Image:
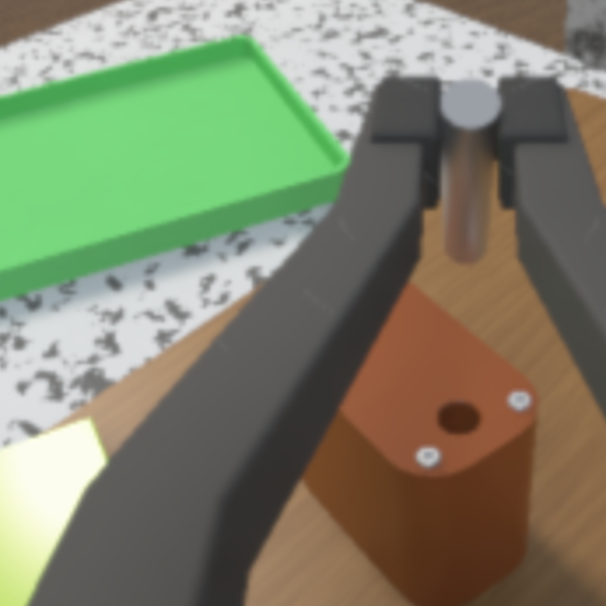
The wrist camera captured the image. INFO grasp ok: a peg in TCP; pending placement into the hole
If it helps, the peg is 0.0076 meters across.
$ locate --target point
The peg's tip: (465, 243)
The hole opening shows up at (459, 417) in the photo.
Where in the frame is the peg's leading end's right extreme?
(488, 243)
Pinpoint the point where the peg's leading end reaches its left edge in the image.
(443, 243)
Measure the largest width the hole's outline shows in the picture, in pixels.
45 px
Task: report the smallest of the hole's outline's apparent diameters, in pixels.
33 px
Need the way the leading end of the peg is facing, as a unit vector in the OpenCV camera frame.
[-0.02, 0.51, 0.86]
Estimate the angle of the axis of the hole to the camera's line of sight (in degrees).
41.3°
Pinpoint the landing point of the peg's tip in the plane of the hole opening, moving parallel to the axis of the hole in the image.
(466, 375)
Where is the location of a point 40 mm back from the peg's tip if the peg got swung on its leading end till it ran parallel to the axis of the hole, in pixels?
(465, 23)
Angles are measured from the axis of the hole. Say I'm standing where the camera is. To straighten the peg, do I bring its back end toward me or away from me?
Away
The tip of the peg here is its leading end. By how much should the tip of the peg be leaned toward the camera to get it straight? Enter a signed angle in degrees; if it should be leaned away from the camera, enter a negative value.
27.4°
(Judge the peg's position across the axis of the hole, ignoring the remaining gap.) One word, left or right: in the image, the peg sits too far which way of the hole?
right
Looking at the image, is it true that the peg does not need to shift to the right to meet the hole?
Yes
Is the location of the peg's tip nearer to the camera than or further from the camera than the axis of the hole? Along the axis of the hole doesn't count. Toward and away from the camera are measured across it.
Further
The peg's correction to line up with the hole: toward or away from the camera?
Toward
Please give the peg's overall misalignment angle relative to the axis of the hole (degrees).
27.4°
